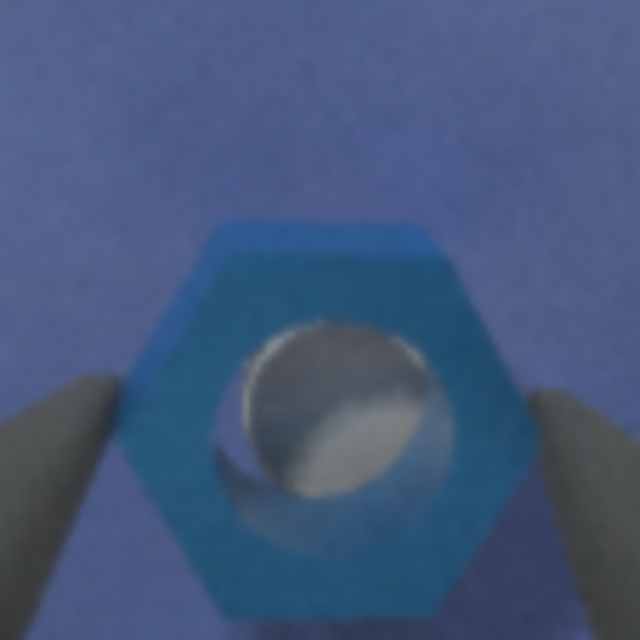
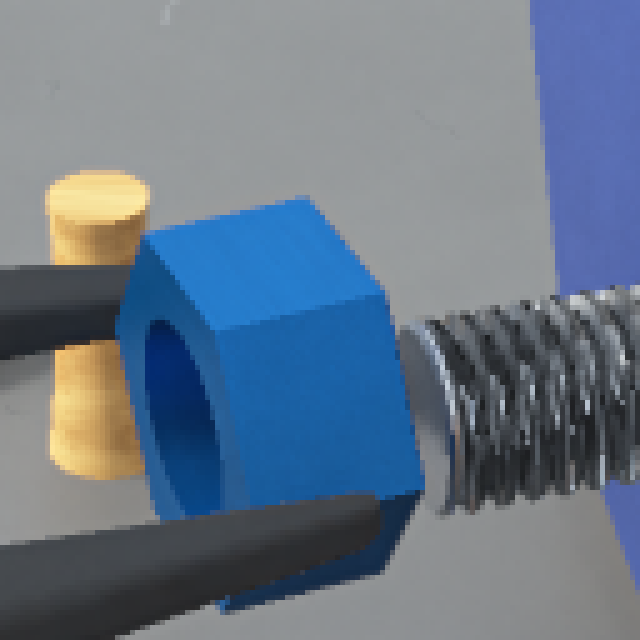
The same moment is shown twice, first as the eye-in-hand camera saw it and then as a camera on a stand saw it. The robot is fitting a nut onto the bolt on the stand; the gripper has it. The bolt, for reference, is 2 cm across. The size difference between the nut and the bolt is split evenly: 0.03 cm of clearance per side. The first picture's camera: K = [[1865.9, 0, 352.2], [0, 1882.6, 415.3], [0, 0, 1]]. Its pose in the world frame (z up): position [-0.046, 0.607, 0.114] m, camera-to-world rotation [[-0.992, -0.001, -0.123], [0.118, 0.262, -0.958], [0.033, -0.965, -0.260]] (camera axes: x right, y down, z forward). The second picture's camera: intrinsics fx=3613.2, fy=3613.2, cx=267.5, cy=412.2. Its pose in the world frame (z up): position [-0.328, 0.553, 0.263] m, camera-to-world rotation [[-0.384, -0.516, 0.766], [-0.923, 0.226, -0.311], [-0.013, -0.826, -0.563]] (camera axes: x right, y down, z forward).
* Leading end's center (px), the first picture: (315, 391)
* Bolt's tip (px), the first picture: (340, 412)
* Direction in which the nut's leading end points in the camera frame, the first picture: [-0.11, -0.27, 0.96]
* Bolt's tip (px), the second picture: (419, 420)
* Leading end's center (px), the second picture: (348, 385)
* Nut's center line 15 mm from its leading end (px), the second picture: (202, 420)
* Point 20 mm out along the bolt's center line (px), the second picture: (219, 454)
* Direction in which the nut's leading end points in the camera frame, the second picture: [0.93, -0.23, 0.30]
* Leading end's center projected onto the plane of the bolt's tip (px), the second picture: (412, 374)
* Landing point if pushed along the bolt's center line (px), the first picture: (316, 374)
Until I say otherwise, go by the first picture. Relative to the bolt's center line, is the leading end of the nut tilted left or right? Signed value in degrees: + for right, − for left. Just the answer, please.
-6
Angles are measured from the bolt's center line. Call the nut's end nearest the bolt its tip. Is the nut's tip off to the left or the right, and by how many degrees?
The left, 6°
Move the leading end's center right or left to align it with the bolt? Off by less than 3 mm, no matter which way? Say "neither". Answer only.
neither
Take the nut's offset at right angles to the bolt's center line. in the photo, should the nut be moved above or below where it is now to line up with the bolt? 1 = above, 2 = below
2
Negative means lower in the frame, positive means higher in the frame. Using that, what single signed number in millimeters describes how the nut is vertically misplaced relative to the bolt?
+3.8 mm
